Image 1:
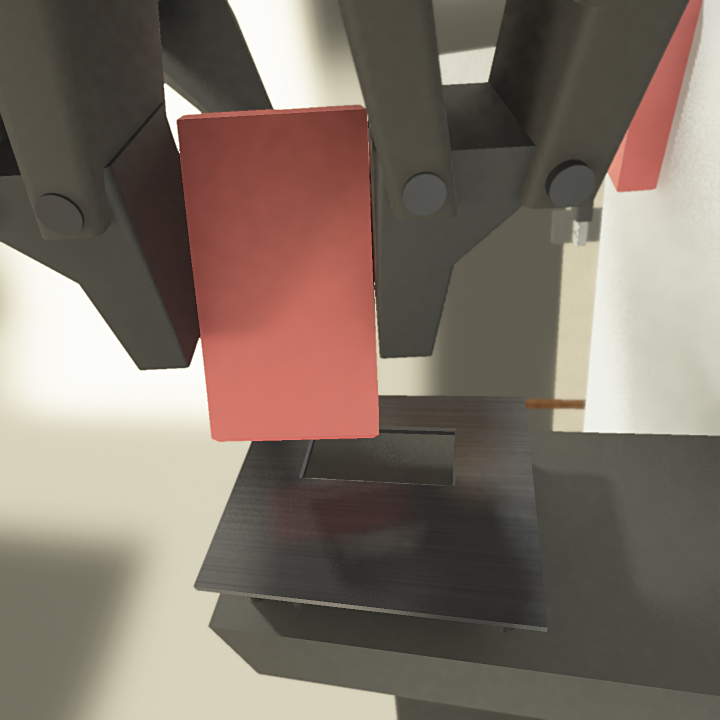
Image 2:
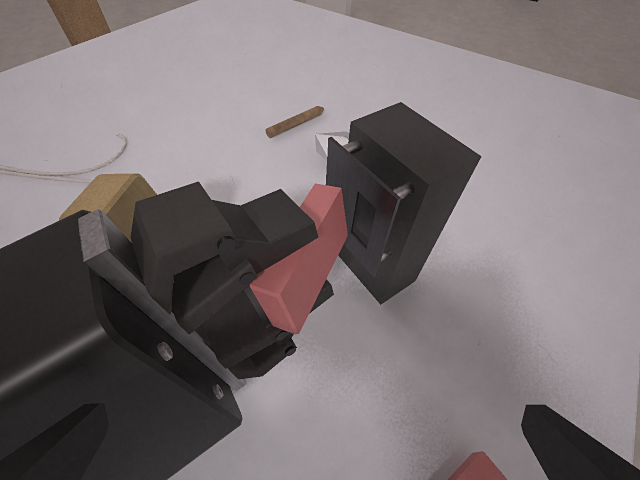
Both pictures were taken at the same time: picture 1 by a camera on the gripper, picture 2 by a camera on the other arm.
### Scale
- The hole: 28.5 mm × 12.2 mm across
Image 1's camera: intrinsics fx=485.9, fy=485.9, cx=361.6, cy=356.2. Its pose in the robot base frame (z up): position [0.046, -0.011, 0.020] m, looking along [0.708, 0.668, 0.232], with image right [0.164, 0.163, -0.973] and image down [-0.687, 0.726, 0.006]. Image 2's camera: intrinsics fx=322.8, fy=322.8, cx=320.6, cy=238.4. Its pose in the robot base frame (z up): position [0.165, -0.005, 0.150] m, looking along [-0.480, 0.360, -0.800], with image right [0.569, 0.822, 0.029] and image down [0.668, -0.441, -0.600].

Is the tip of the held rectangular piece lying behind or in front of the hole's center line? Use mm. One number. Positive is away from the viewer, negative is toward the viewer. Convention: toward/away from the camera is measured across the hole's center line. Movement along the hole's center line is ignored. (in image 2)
-6.9

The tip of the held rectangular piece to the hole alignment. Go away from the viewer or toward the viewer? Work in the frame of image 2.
Away

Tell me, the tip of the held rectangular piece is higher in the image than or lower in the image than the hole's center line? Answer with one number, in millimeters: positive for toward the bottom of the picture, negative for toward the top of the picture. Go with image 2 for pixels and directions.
-10.4

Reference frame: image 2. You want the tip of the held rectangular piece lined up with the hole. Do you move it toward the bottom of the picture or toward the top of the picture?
Down

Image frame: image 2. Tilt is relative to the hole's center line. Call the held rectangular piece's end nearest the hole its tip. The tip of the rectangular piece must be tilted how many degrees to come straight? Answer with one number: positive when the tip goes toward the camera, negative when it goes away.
+18°

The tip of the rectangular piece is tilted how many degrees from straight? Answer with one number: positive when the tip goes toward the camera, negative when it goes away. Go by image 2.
-18°

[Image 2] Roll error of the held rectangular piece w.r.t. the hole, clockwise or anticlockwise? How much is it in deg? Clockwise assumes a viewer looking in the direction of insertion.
Anticlockwise, 11°

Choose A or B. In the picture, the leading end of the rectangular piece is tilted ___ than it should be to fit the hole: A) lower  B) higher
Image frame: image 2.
B

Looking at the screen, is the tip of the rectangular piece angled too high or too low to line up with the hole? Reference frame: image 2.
Too high

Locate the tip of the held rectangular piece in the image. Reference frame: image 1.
(300, 429)

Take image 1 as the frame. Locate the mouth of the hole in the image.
(378, 452)

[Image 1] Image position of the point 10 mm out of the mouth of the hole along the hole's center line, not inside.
(371, 419)

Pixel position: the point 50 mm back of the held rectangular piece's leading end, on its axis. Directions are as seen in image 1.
(278, 121)

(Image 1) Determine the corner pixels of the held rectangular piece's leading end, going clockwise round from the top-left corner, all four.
(235, 422), (374, 419), (373, 437), (219, 441)

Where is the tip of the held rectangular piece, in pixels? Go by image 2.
(333, 209)

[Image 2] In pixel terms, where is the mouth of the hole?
(361, 221)

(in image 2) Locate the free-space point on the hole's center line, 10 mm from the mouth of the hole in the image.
(343, 231)

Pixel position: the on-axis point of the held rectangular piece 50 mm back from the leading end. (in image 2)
(275, 312)

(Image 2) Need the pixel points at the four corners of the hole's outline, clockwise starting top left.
(356, 191), (375, 208), (365, 249), (350, 232)

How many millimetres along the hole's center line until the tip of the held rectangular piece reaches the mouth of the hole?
13.0 mm

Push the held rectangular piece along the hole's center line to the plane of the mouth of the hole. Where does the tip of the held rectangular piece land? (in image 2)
(357, 197)

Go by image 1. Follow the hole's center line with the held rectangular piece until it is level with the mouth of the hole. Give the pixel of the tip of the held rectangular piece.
(317, 472)
